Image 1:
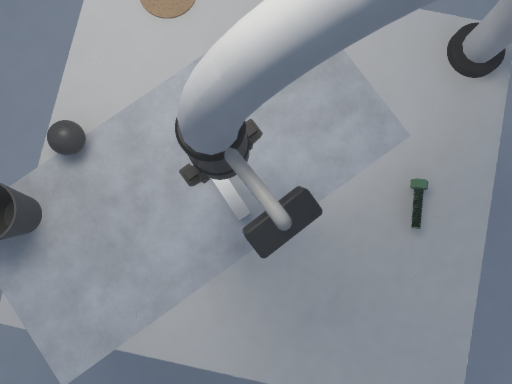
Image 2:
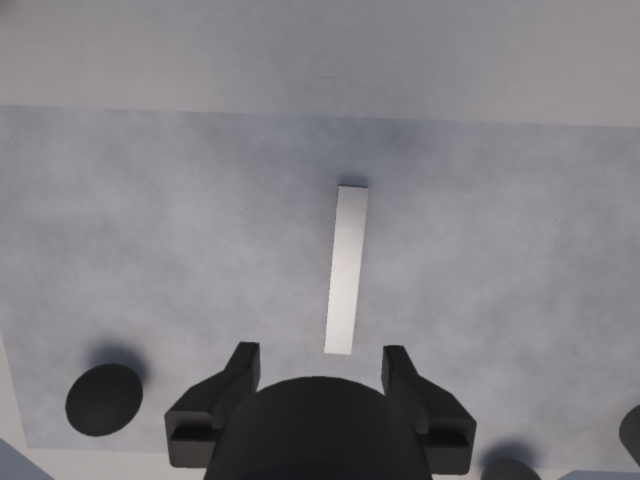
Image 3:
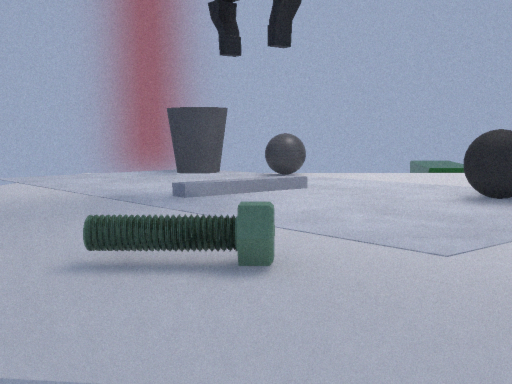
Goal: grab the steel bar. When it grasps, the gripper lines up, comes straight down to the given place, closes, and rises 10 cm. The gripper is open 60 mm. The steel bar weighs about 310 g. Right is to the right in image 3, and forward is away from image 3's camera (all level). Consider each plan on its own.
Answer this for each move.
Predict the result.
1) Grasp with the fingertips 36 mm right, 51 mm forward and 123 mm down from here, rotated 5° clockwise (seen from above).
It's held firmly, and lifts cleanly.
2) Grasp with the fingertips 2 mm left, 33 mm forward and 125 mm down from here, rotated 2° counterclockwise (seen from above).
It's held firmly, and lifts cleanly.
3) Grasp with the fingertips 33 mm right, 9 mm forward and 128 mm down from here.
A finger hits the steel bar on the way in.
